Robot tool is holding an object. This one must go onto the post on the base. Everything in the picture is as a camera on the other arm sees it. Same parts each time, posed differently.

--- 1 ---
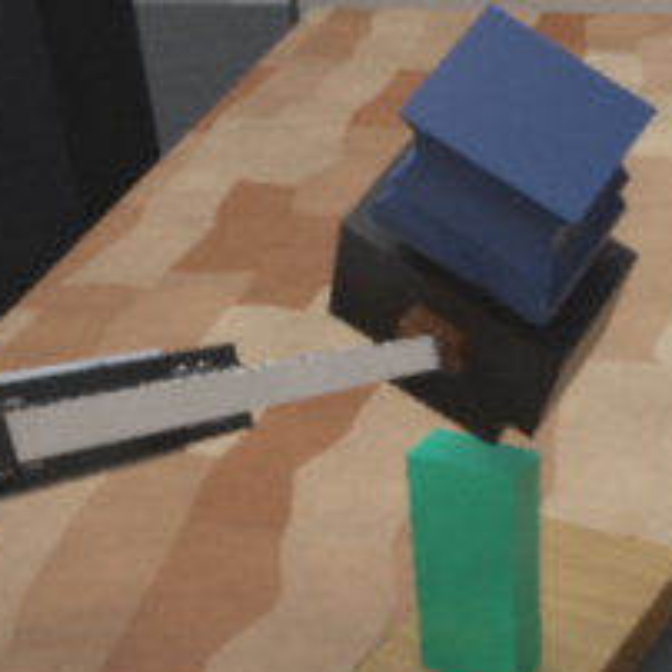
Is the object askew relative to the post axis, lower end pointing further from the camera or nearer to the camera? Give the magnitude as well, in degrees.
Further, 30°

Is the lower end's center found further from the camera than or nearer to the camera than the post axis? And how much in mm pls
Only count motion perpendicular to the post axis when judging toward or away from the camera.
Further, 2 mm

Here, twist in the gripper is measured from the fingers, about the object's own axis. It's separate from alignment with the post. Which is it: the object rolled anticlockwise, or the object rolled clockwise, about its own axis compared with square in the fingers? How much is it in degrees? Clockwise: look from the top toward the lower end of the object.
Anticlockwise, 11°
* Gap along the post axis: 15 mm

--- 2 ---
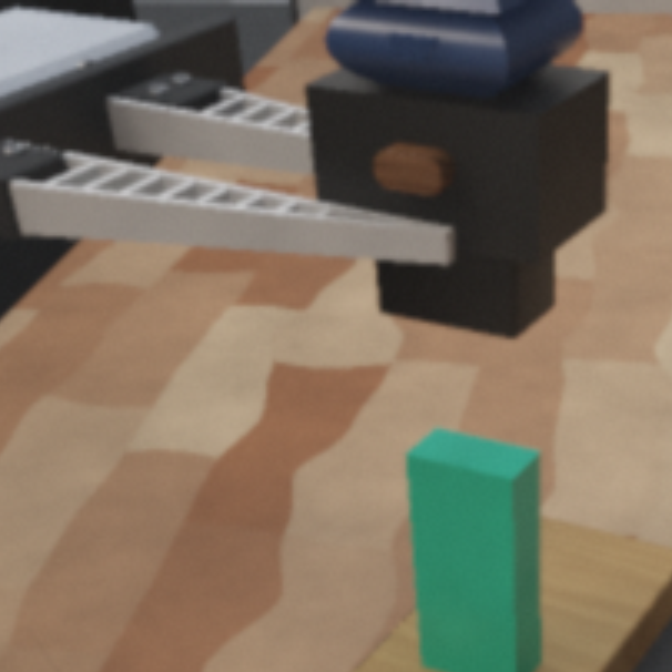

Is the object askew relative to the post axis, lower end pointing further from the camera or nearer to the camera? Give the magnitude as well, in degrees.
0°

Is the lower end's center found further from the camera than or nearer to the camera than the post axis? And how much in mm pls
0 mm

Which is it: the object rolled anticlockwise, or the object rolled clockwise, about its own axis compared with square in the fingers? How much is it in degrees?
0°
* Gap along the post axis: 30 mm

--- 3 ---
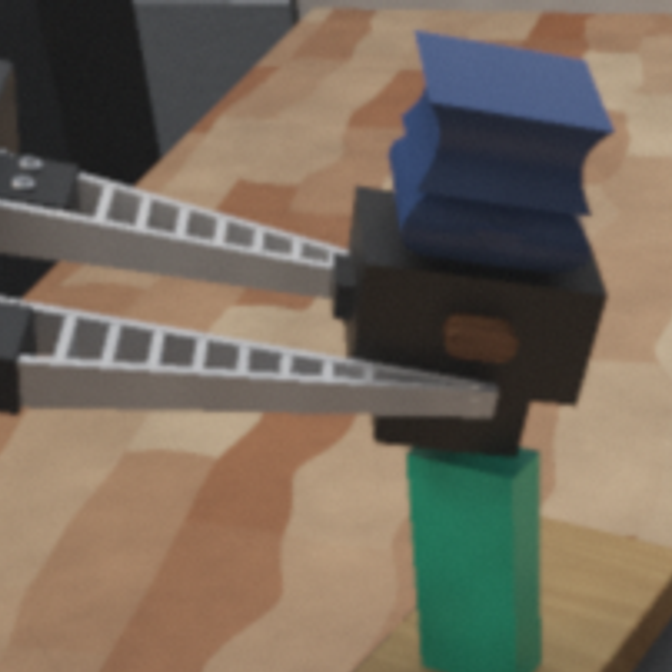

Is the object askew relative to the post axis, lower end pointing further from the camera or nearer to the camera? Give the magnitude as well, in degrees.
Further, 7°

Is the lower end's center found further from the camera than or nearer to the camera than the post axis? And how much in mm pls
Further, 4 mm

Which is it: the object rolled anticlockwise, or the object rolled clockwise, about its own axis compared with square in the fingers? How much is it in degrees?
Anticlockwise, 4°
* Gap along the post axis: 4 mm

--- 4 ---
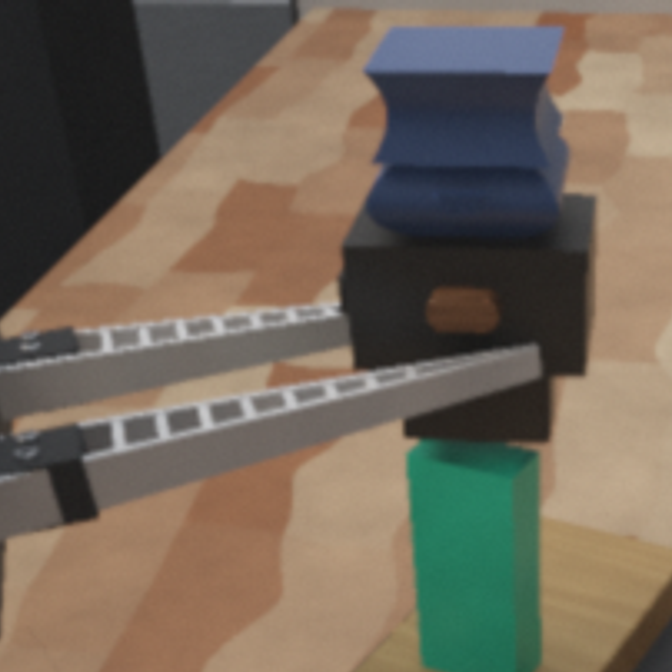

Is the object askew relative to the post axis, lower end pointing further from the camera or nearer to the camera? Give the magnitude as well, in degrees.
0°

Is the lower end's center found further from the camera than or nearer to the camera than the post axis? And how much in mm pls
Further, 3 mm

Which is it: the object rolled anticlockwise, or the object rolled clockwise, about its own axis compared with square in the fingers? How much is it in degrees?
Clockwise, 22°
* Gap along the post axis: 5 mm

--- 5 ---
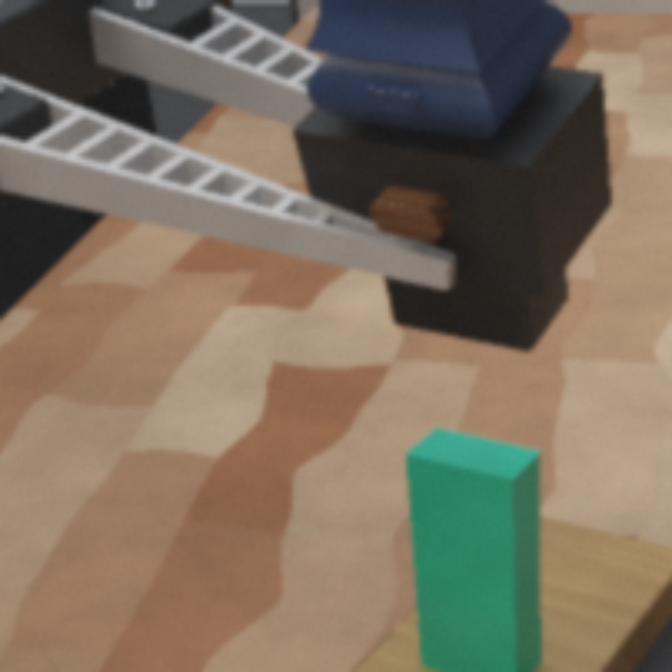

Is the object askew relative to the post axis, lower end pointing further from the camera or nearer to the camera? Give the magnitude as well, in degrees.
Further, 13°

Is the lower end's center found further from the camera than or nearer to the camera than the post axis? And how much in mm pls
Nearer, 1 mm

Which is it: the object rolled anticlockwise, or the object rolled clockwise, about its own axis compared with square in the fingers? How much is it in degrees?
Anticlockwise, 1°
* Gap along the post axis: 30 mm
